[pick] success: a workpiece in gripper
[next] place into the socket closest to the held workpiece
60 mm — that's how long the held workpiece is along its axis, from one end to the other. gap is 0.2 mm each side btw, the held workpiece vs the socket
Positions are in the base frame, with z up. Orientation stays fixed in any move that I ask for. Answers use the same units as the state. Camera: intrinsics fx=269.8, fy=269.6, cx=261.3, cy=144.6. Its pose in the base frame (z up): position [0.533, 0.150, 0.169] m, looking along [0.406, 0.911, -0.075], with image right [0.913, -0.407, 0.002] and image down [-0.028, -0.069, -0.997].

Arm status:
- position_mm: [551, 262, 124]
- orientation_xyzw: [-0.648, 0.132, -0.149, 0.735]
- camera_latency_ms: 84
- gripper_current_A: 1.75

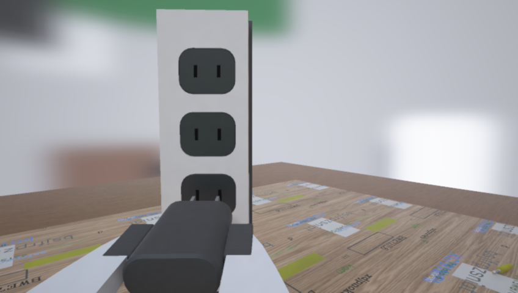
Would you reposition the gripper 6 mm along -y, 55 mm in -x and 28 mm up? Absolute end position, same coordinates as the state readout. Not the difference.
[496, 256, 152]
